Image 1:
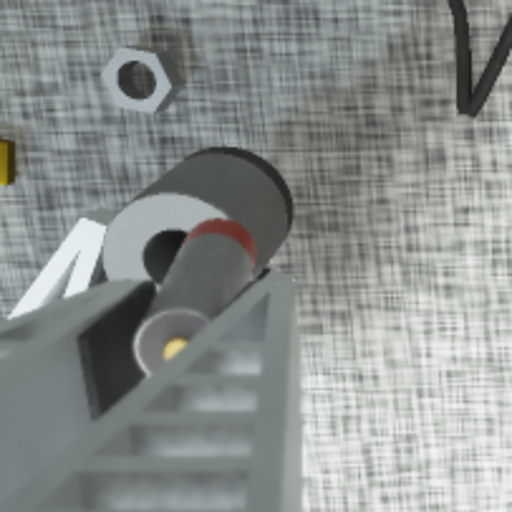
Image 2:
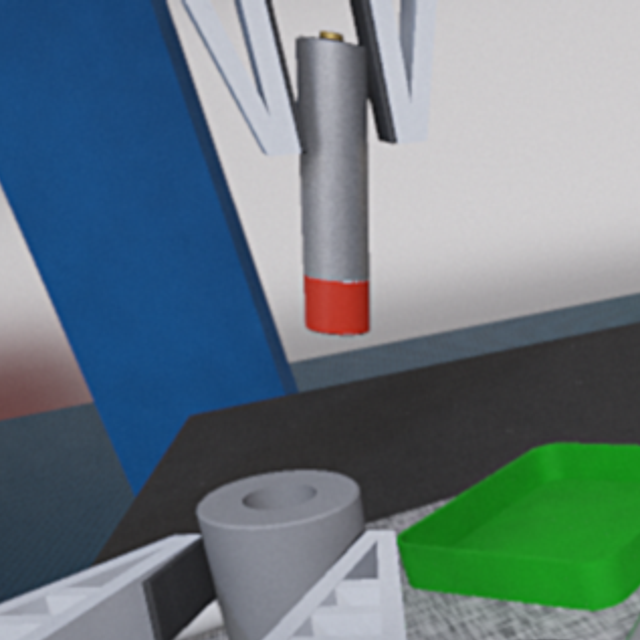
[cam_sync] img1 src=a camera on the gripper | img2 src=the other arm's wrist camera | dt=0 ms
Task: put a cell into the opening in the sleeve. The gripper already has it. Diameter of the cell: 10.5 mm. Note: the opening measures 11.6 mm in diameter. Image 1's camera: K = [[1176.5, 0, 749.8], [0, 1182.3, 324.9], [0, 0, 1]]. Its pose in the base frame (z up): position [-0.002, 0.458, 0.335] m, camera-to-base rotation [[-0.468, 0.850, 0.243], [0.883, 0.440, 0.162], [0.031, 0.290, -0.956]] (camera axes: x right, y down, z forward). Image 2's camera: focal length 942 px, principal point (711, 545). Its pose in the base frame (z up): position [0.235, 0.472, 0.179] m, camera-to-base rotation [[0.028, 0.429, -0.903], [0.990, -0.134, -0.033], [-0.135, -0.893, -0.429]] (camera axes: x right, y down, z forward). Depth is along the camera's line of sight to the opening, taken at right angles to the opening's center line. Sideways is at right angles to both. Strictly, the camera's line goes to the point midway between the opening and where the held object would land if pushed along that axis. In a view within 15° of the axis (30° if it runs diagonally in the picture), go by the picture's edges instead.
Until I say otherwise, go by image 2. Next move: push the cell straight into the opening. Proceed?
Not yet. Swing the cell's back end 8 degrees left, pivoting on its tip. Shift the cell 13.6 mm left and 10.2 mm towards the camera. Then slide it straight in.
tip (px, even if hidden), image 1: (220, 250)
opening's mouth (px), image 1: (177, 260)
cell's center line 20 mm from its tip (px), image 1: (204, 289)
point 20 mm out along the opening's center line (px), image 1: (141, 297)
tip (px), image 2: (338, 330)
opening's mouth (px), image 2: (279, 496)
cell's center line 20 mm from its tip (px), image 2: (335, 206)
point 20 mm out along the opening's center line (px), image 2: (256, 379)
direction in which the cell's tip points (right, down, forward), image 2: [-0.12, 0.92, 0.36]
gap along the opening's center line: 24.5 mm
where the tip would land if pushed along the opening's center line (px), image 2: (359, 465)
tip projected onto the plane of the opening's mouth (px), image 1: (256, 209)
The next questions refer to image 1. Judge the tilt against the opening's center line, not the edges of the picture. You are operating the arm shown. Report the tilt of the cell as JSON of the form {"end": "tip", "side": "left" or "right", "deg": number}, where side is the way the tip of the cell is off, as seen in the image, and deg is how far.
{"end": "tip", "side": "left", "deg": 8}
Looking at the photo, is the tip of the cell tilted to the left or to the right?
To the left.
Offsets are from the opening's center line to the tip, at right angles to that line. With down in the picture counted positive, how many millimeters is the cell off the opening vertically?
-8.7 mm
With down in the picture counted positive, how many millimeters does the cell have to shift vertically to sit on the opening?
8.7 mm
